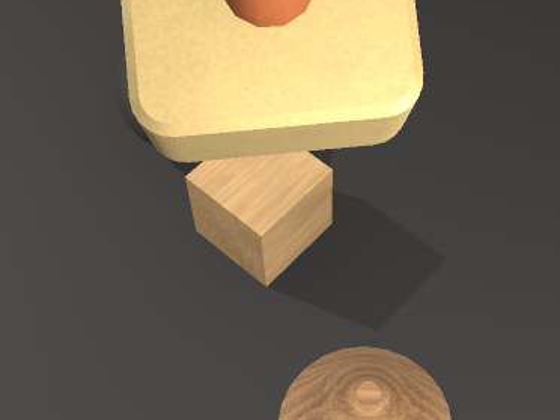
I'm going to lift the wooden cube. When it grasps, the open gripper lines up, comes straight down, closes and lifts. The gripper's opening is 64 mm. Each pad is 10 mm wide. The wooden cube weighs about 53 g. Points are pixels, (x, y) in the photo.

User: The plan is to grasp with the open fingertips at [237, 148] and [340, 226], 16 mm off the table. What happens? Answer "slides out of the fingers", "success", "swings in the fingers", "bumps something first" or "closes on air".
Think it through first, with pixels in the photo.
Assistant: Way in: clear.
The fingers overlap it by 28 mm from their tips.
Width at the pads: 43 mm
Once gripped, the pads press on it head-on.
Weight: about 53 g
Center of mass: [261, 201], 16 mm horizontally from the middle of where it's gripped
The pads can hold that.
Answer: success
